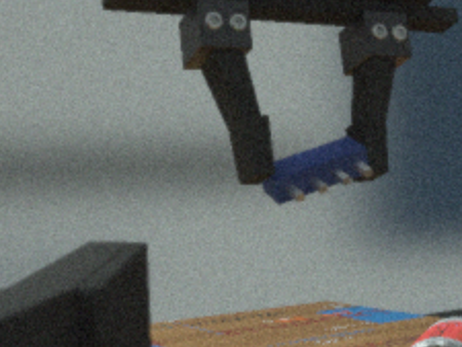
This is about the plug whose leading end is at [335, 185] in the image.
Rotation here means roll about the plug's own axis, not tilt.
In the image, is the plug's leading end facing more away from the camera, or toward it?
toward

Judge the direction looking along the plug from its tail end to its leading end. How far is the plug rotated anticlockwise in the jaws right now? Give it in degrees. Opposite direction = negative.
-19

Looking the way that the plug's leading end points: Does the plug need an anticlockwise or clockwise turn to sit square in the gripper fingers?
anticlockwise

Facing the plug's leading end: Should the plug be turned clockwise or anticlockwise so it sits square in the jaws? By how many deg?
clockwise, 19°

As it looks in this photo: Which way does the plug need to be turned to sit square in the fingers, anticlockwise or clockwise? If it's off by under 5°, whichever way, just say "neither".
clockwise
